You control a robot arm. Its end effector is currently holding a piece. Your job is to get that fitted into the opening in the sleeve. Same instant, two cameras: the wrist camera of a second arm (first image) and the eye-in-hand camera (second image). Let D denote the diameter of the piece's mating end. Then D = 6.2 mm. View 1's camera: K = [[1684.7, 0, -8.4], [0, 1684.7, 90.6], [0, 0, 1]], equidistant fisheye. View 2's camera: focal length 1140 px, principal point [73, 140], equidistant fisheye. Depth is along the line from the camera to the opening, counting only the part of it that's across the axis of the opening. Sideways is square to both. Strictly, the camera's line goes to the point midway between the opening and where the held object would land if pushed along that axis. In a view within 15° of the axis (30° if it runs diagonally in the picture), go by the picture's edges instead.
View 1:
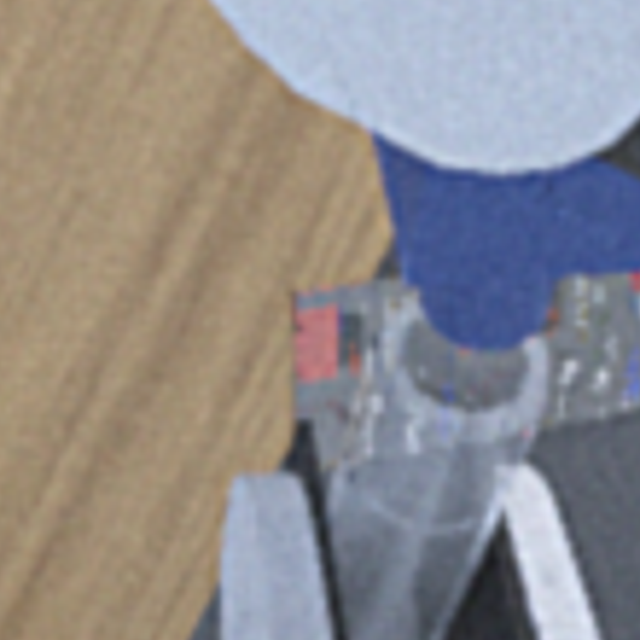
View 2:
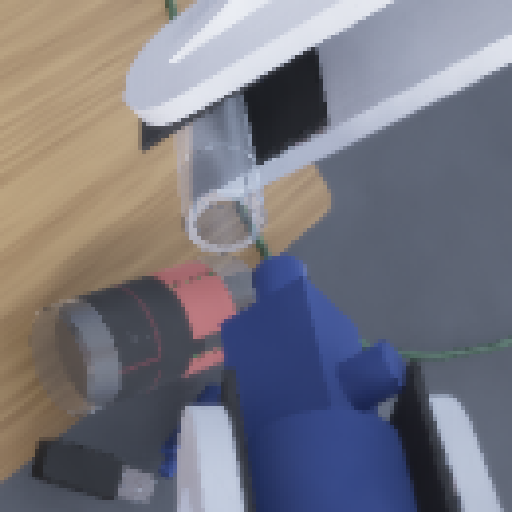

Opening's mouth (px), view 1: [464, 357]
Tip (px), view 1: [482, 302]
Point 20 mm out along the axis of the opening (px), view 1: [554, 83]
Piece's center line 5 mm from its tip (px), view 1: [498, 230]
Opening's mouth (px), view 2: [225, 223]
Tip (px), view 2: [278, 273]
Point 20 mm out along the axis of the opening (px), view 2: [240, 343]
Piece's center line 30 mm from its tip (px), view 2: [322, 498]
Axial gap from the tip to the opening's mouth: 10.4 mm
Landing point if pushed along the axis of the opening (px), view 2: [267, 214]
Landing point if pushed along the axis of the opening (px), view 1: [437, 431]
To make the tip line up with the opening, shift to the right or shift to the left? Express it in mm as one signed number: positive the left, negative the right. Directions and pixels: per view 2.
5.2
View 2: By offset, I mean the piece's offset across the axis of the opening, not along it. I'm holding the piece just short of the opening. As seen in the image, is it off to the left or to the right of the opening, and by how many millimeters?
To the right, 5.2 mm
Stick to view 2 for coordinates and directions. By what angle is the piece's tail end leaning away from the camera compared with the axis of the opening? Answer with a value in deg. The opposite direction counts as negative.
4
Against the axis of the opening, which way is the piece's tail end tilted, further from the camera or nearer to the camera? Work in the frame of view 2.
Further
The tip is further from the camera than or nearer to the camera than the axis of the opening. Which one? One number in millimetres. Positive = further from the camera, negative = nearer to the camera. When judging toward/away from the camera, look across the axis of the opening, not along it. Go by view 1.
-5.2
